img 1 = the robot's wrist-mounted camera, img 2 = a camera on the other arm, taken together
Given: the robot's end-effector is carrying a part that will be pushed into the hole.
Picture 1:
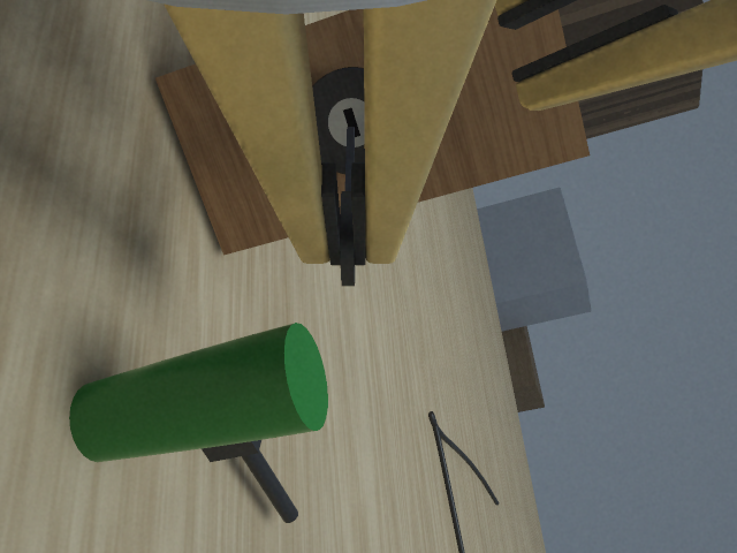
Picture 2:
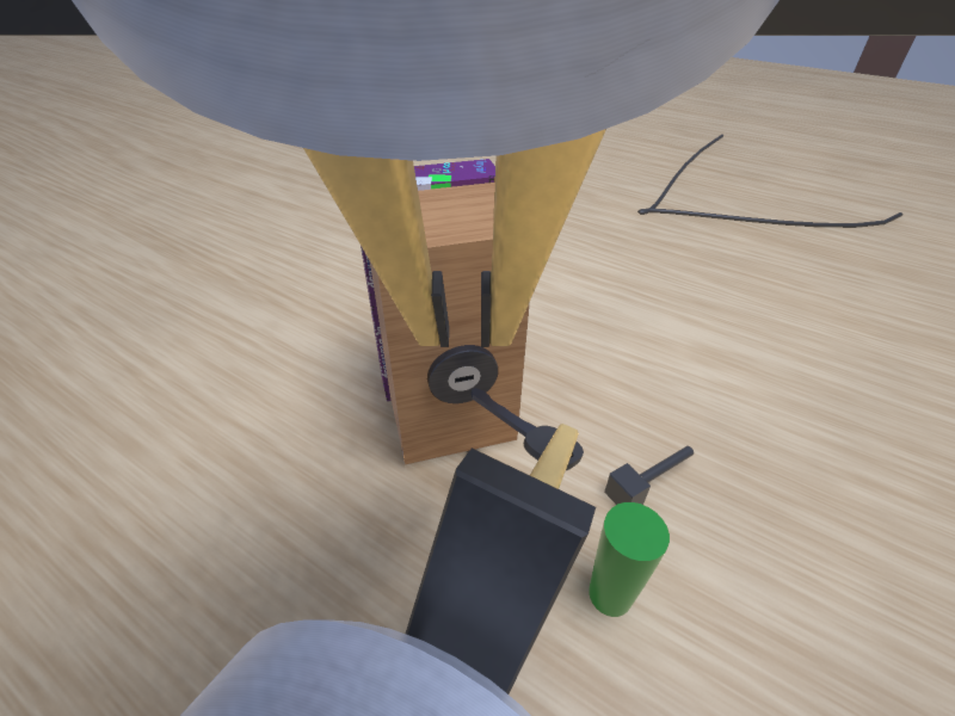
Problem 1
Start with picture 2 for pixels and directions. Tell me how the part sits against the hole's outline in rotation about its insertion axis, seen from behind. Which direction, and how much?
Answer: Clockwise, 20 degrees
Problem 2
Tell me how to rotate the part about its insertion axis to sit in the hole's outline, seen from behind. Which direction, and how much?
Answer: Counterclockwise, 20 degrees
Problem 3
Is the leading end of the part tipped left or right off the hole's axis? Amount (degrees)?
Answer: 29° left
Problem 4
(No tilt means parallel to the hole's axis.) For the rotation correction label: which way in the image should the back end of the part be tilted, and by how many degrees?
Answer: Left, 29°
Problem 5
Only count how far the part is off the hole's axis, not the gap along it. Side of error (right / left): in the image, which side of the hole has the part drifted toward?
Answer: Right
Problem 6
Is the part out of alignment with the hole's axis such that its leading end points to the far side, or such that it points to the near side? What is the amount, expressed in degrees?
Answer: 10° to the near side
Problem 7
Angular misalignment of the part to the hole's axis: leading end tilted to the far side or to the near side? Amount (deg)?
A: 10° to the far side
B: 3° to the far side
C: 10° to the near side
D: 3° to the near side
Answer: C
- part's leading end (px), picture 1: [351, 130]
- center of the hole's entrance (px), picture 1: [351, 123]
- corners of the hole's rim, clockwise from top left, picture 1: [342, 110], [351, 107], [360, 135], [351, 138]
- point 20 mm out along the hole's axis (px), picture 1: [337, 133]
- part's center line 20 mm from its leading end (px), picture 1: [349, 182]
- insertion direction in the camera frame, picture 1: [0.16, -0.33, 0.93]
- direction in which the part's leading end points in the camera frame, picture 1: [0.00, -0.76, 0.65]
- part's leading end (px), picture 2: [473, 390]
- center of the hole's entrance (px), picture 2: [464, 378]
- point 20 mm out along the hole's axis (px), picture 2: [478, 415]
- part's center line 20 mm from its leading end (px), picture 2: [512, 418]
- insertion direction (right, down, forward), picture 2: [-0.27, -0.64, 0.72]
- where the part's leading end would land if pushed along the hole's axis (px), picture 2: [467, 376]
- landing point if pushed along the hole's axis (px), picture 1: [356, 126]
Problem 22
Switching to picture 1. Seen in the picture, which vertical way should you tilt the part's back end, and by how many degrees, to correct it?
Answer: Up, 29°
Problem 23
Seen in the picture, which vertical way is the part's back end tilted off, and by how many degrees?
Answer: Down, 29°
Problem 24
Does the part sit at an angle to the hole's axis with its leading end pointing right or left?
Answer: left
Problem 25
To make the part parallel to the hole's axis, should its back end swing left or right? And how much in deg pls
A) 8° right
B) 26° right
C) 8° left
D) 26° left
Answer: C
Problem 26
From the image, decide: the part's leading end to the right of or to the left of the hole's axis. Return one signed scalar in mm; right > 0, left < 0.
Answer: +1.3
